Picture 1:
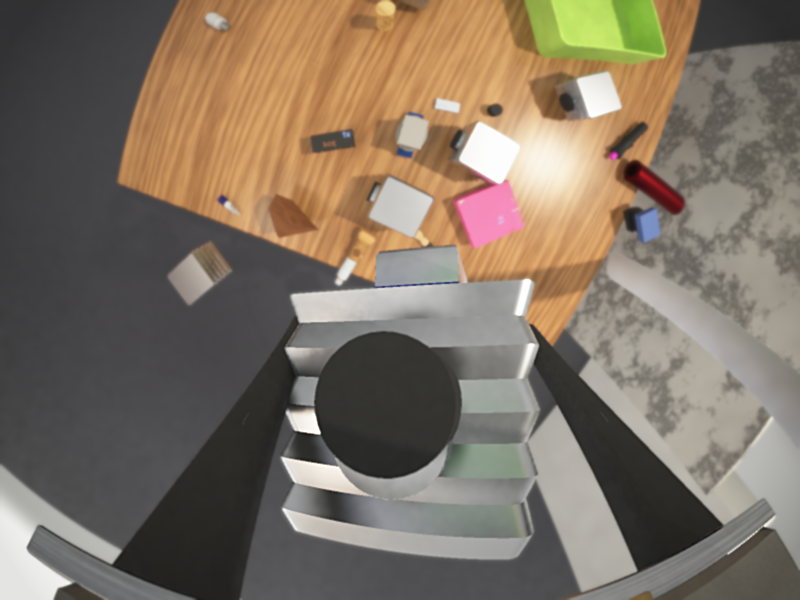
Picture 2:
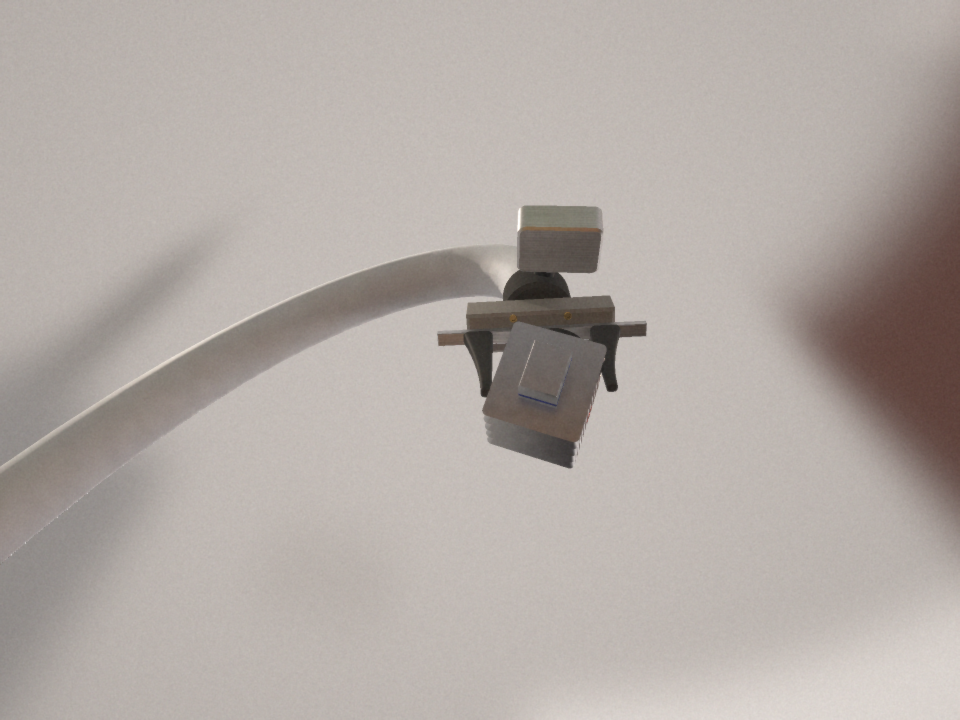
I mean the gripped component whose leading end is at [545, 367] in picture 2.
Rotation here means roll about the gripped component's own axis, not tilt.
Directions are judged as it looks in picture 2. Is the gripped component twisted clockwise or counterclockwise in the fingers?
Clockwise
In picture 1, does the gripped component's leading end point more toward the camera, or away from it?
Away
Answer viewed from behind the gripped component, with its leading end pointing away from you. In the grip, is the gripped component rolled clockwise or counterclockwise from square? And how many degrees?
Counterclockwise, 20 degrees
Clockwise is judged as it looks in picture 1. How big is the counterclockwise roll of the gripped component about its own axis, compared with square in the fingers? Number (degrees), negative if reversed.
20
